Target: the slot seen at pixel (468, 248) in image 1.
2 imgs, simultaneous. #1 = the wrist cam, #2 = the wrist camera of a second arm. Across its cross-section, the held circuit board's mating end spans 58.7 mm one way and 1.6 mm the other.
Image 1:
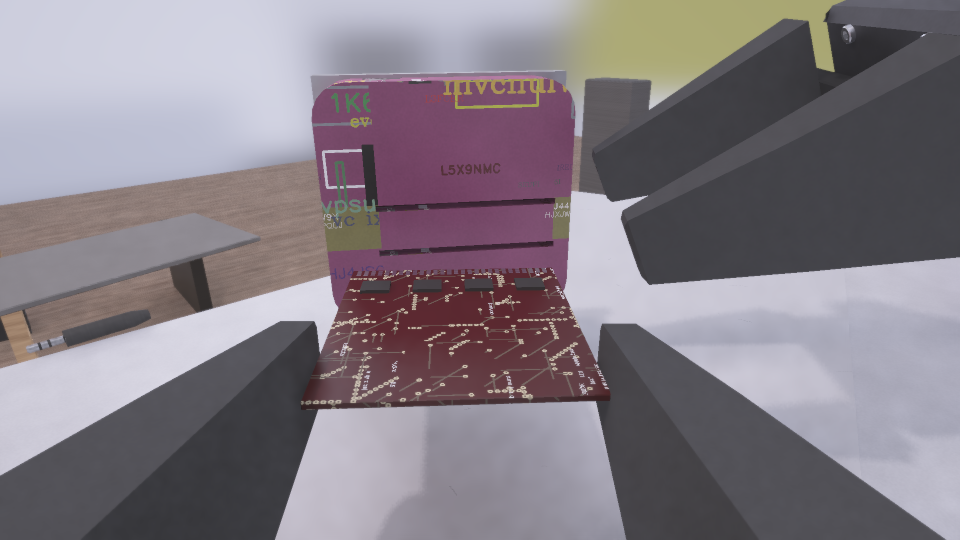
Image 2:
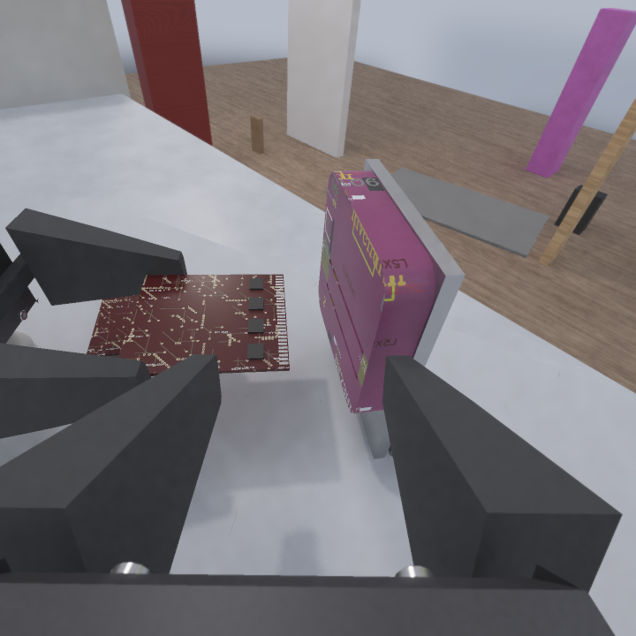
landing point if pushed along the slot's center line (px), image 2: (337, 312)
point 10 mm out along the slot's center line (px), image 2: (318, 327)
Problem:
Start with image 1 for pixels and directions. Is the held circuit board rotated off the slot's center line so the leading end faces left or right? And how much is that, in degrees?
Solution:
right, 4°
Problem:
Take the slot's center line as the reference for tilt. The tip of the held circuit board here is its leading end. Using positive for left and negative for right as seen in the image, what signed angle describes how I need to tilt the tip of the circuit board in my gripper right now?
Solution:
4°
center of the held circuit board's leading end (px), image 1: (453, 271)
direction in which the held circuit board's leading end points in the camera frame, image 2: [0.99, -0.02, 0.13]
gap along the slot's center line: 23.6 mm
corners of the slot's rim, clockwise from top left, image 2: (327, 283), (357, 376), (356, 379), (326, 286)
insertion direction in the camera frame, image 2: [0.98, -0.08, 0.18]
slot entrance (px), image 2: (340, 325)
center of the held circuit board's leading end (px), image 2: (286, 316)
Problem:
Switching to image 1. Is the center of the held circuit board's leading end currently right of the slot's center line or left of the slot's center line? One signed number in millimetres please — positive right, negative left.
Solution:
-6.4
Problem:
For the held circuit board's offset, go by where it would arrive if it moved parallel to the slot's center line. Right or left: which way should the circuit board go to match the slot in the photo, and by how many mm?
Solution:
Right, 6.4 mm
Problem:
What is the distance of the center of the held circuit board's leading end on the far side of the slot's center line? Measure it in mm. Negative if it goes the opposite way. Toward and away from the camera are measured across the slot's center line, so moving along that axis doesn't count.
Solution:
-3.3
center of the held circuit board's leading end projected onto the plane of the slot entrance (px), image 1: (447, 244)
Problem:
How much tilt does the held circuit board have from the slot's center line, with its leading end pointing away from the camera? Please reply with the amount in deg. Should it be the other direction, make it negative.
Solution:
1
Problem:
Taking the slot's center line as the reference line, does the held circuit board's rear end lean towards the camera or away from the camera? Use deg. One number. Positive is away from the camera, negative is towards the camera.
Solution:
-1
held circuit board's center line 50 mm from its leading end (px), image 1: (456, 359)
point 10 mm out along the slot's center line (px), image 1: (471, 259)
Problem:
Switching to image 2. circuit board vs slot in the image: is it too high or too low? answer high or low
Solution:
high
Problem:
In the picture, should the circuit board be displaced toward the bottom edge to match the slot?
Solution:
Yes
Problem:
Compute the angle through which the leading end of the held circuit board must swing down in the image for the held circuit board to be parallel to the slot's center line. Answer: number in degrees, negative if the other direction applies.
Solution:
-4
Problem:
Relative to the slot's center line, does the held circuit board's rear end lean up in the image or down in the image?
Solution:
up
